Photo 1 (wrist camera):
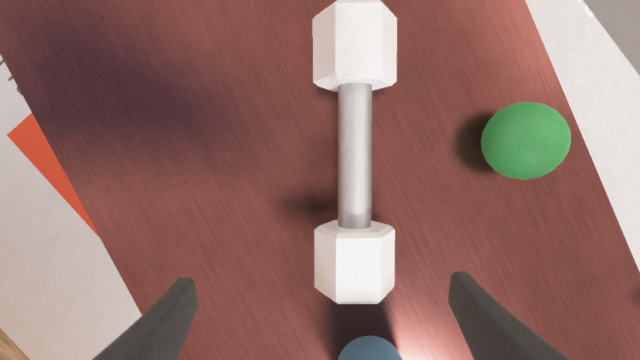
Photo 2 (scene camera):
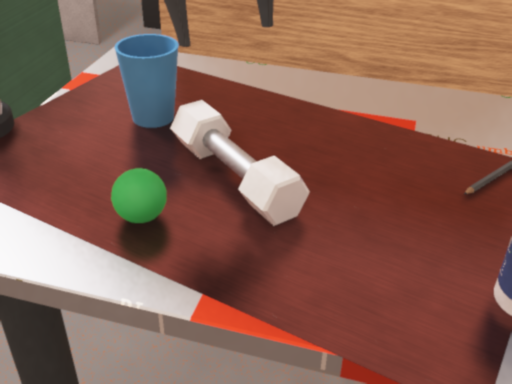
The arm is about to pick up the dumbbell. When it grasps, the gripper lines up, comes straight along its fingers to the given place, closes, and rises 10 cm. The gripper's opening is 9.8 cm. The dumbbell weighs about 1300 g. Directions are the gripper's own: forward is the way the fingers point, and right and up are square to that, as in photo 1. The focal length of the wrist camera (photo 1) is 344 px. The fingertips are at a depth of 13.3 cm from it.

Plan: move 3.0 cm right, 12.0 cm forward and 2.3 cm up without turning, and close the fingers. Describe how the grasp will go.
It slips out of the fingers as they lift.

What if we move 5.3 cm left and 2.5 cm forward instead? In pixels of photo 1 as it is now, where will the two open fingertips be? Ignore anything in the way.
(99, 259) and (313, 255)

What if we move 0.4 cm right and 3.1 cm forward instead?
(227, 249) and (434, 245)

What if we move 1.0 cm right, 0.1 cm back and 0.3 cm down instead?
(222, 299) and (474, 294)

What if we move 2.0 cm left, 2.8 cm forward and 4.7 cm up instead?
(154, 156) and (389, 151)
